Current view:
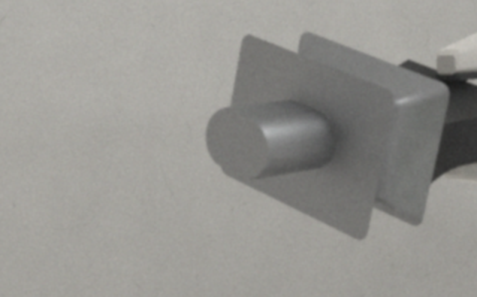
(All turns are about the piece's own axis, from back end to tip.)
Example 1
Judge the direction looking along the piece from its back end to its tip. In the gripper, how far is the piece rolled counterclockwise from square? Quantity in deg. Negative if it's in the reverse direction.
+19
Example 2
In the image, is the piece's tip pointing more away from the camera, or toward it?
toward
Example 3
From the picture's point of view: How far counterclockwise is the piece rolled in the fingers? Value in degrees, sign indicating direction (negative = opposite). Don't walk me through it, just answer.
-19
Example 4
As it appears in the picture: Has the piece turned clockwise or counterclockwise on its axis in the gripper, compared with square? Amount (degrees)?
clockwise, 19°
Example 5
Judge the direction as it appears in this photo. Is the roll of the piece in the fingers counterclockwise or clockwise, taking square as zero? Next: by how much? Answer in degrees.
clockwise, 19°
